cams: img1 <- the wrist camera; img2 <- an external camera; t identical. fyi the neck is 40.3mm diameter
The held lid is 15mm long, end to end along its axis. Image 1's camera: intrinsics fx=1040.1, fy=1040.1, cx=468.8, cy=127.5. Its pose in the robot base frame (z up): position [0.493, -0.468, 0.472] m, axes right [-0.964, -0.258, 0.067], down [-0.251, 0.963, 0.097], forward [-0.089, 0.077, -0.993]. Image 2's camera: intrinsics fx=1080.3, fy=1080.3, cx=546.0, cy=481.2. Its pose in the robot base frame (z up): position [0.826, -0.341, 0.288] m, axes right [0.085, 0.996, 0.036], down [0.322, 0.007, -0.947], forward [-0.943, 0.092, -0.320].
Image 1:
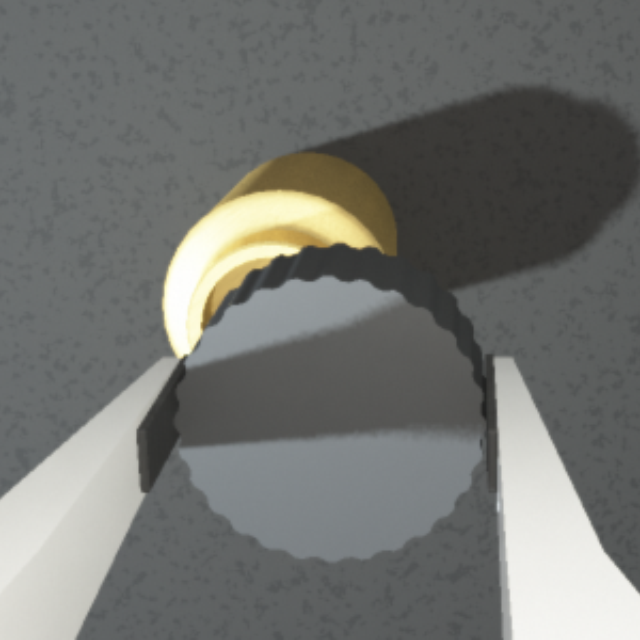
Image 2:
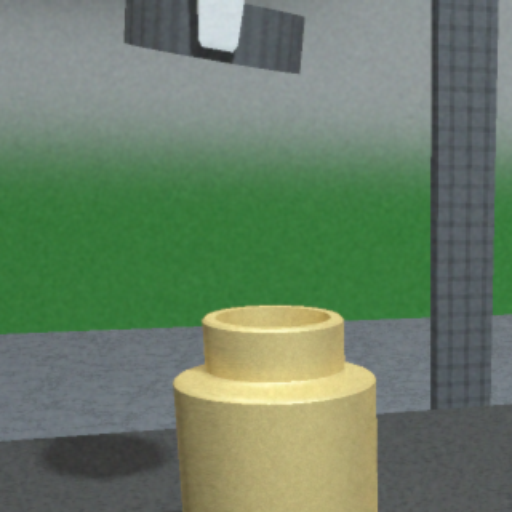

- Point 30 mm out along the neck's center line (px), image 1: (254, 367)
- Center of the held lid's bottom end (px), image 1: (342, 378)
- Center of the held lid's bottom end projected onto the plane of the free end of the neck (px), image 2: (228, 305)
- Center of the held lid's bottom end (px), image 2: (214, 58)
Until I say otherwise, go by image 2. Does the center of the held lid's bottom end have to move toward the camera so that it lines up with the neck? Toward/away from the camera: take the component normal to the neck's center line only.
Yes
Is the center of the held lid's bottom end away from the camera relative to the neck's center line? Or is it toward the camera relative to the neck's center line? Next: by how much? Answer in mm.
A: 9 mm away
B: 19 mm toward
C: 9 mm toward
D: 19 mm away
D
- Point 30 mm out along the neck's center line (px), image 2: (269, 211)
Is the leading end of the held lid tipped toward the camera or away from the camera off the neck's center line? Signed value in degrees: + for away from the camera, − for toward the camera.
3
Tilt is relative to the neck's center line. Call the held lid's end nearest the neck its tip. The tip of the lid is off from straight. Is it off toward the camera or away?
away
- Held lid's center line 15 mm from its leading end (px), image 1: (330, 422)
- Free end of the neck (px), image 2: (273, 316)
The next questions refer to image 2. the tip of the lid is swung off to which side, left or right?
left
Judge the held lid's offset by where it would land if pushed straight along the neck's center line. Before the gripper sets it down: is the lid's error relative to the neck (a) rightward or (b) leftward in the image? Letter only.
b
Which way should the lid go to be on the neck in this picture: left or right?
right
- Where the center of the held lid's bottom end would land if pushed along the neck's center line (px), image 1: (358, 277)
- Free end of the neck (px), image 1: (271, 325)
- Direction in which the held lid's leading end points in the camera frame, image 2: [-0.17, 0.93, 0.34]
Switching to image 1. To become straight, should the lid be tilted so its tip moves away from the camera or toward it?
It should be tilted so its tip moves away from the camera.
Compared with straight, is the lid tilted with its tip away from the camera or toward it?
It's tilted with its tip toward the camera.
